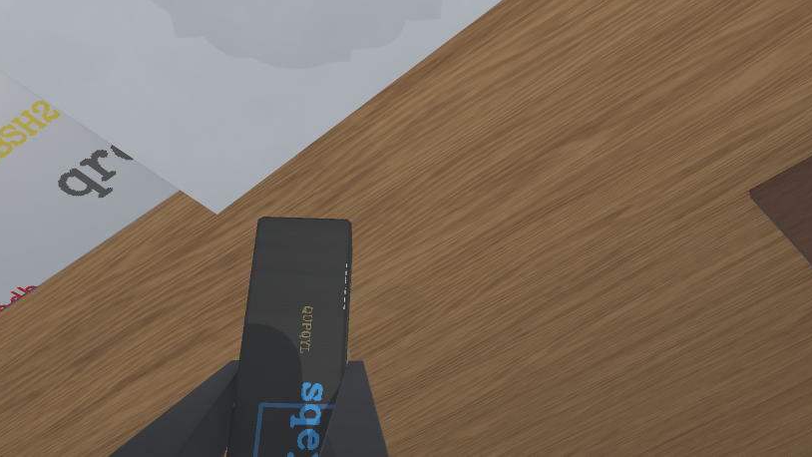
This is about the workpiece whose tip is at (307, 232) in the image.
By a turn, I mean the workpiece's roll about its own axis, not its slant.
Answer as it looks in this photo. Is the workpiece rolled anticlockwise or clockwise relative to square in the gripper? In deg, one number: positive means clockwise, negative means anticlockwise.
5

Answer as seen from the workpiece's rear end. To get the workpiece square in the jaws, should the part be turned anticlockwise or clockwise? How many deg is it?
Anticlockwise, 5°

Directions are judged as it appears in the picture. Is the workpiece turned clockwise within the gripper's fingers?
Yes
